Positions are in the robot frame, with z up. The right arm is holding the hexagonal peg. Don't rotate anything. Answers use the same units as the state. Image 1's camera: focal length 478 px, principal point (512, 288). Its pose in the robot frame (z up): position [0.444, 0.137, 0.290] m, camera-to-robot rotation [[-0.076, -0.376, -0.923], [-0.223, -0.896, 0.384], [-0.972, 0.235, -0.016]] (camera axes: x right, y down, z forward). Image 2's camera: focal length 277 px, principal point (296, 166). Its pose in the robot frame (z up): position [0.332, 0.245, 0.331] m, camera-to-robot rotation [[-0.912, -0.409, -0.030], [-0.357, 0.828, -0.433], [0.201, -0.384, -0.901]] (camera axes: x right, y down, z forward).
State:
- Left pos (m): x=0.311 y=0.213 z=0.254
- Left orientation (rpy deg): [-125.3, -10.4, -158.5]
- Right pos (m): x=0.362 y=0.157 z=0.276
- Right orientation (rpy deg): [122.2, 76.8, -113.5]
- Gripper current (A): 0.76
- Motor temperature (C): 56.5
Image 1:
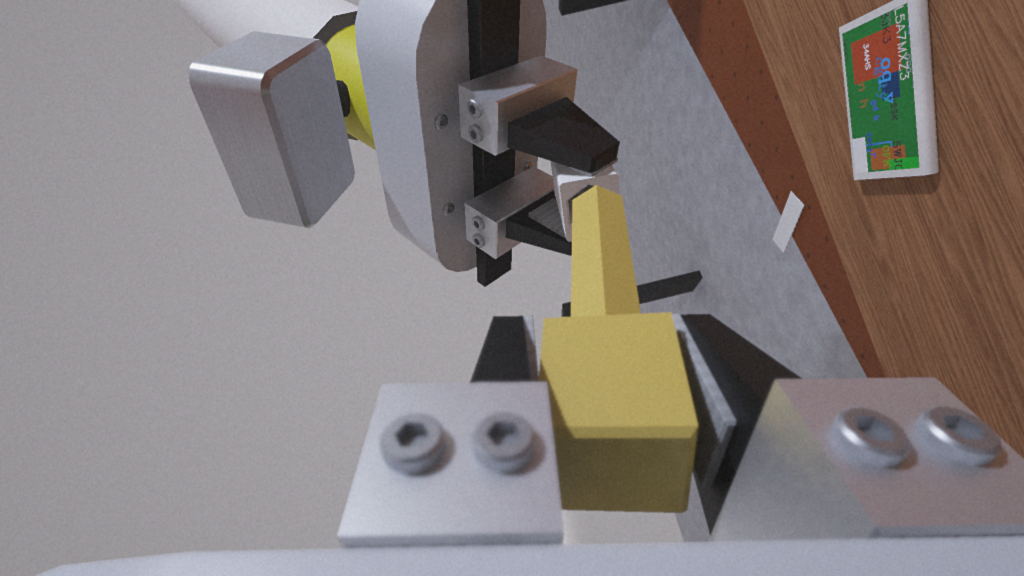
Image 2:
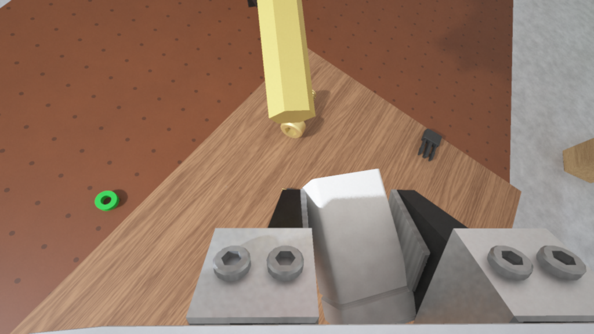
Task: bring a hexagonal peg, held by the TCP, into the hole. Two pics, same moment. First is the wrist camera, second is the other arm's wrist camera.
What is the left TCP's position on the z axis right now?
0.254
